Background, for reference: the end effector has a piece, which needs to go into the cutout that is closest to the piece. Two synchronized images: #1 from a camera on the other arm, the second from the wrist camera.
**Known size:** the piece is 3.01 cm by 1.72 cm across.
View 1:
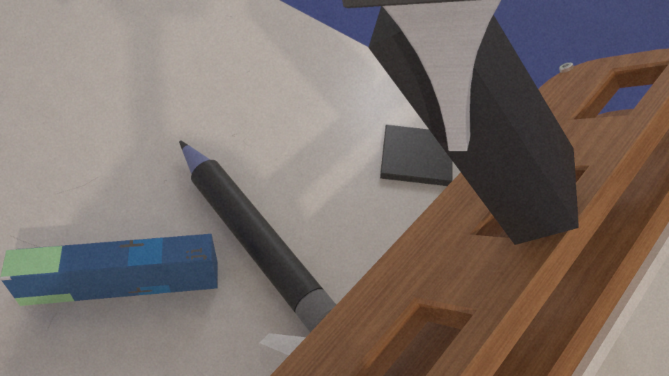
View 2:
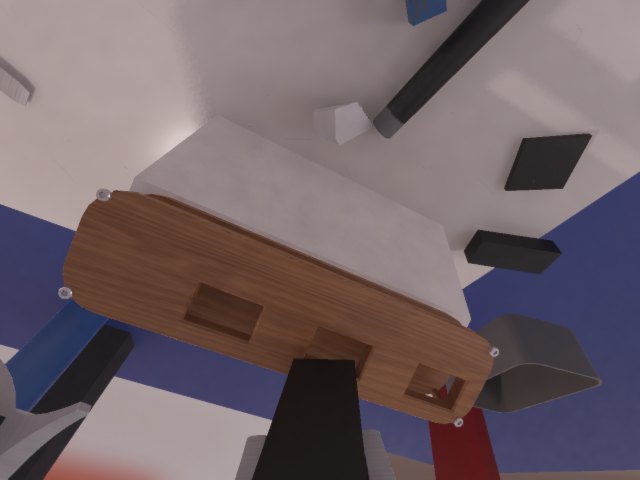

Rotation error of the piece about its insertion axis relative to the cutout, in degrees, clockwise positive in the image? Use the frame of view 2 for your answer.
-25
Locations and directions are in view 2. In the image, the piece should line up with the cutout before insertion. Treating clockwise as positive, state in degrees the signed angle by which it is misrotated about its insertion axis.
-25°
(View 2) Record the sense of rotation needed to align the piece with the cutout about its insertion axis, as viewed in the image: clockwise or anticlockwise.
clockwise
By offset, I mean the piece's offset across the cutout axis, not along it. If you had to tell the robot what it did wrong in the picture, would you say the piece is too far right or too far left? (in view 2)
I'd say it's too far left.
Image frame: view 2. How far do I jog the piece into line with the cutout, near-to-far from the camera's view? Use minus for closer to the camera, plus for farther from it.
-5 mm
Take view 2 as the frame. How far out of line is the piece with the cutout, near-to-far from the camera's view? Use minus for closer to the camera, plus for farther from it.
+5 mm
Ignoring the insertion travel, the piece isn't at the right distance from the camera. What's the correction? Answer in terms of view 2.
Bring it closer to the camera.
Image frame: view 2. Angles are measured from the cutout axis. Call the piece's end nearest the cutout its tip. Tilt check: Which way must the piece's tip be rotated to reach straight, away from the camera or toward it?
The tip must be rotated 7° toward the camera.
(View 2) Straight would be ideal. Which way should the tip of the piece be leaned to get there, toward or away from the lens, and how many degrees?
Toward the lens, 7°
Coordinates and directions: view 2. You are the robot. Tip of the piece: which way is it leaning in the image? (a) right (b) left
a
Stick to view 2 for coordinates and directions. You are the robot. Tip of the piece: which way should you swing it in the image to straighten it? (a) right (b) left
b
